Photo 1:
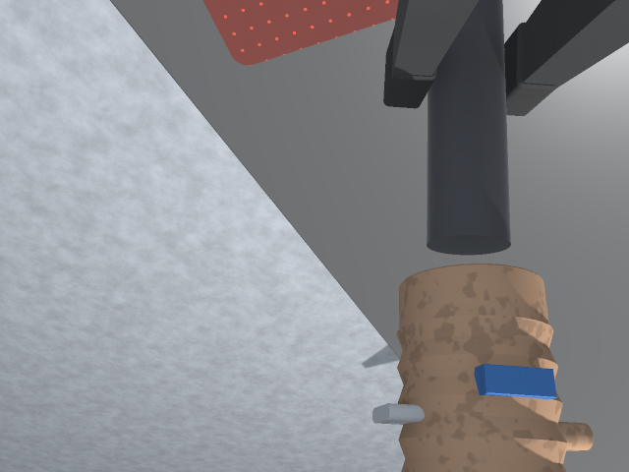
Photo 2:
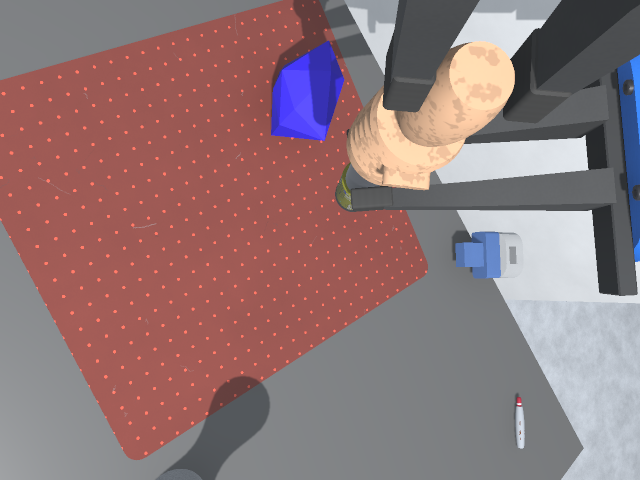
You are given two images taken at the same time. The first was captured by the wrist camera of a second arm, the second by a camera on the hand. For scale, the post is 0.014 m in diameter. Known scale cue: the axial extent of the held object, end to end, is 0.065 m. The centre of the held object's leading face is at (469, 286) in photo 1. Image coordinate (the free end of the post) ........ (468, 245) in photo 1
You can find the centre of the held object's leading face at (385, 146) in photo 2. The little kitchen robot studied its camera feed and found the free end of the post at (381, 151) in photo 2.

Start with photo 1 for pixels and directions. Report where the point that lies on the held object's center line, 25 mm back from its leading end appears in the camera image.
(480, 444)
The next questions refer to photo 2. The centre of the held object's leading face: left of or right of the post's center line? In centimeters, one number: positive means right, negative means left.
0.04
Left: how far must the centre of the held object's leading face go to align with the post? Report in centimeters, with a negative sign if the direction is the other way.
0.04
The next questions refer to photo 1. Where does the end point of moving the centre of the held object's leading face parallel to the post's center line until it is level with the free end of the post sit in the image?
(468, 245)
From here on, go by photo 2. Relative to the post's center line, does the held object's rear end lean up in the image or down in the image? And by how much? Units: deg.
0°
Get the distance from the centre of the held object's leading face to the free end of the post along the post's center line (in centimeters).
0.72 cm
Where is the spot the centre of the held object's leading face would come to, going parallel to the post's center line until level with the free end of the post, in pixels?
(382, 151)
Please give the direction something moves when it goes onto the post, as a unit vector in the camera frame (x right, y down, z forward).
[-0.02, 0.05, 1.00]
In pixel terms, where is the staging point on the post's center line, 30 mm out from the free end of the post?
(396, 127)
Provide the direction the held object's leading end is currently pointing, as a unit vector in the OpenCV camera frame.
[-0.16, 0.04, 0.99]
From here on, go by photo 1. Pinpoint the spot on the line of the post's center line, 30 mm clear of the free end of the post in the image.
(470, 428)
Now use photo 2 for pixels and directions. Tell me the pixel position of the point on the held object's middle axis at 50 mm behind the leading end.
(450, 98)
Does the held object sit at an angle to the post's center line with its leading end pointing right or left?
Left
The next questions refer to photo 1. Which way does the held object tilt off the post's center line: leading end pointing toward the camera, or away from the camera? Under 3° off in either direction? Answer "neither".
Away
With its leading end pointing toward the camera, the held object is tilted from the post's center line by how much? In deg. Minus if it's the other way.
-7
